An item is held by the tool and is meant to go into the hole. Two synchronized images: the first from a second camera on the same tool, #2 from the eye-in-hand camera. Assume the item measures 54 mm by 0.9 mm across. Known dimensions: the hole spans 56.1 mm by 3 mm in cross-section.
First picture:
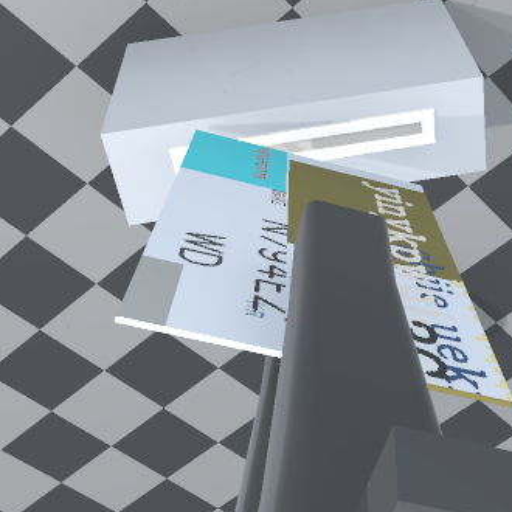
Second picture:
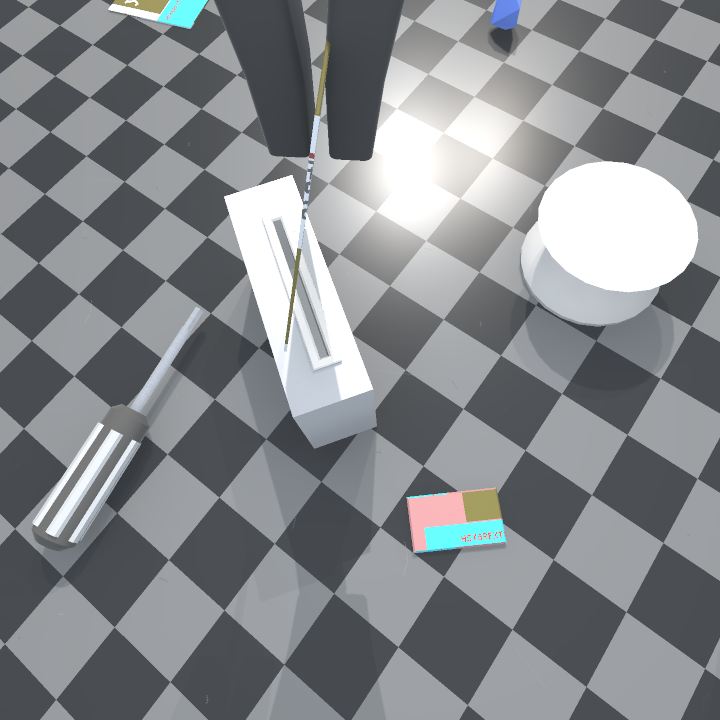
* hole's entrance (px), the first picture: (305, 147)
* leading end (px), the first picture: (310, 159)
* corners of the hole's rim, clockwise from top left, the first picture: (186, 160), (421, 124), (422, 134), (188, 170)
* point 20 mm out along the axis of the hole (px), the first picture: (311, 196)
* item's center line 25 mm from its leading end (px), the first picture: (312, 197)
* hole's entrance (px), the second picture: (299, 284)
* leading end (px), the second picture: (295, 279)
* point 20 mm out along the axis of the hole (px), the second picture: (288, 251)
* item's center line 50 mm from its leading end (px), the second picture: (311, 164)
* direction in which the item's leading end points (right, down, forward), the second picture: [-0.19, 0.44, 0.88]
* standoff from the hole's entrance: 4.6 mm
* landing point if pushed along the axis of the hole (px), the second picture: (298, 286)
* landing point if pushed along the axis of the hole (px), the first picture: (308, 148)
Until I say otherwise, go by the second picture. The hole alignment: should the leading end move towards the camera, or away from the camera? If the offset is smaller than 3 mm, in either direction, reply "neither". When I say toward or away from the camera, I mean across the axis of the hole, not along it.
neither
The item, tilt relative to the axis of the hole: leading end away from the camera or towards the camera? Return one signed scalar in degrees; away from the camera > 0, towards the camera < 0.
-0.9
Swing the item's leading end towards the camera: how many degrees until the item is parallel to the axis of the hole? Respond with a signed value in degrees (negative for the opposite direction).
-0.9
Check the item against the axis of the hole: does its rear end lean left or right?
right
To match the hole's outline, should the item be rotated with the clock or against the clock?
against
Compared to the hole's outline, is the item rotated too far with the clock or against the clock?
with
